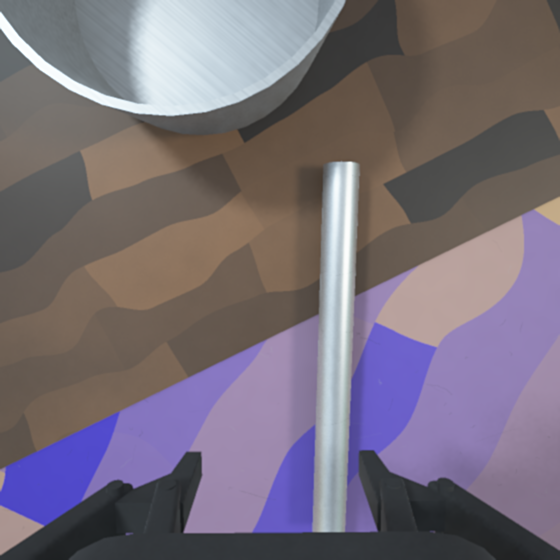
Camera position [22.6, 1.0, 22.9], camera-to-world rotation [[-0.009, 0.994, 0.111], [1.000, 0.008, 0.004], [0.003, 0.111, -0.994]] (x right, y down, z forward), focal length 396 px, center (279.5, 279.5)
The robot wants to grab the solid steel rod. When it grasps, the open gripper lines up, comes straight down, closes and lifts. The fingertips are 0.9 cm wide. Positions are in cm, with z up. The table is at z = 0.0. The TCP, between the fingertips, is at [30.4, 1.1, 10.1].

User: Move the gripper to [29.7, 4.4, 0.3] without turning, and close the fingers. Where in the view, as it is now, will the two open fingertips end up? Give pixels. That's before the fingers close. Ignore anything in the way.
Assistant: [290, 357] and [381, 356]

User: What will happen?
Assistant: It's held firmly, and lifts cleanly.

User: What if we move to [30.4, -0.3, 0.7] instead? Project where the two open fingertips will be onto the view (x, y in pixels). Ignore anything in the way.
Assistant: [208, 371] and [302, 370]

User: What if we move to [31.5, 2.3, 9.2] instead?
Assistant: [239, 478] and [384, 477]

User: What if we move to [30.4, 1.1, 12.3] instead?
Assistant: [187, 507] and [373, 505]

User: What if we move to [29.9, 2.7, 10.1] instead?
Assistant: [248, 450] and [405, 449]
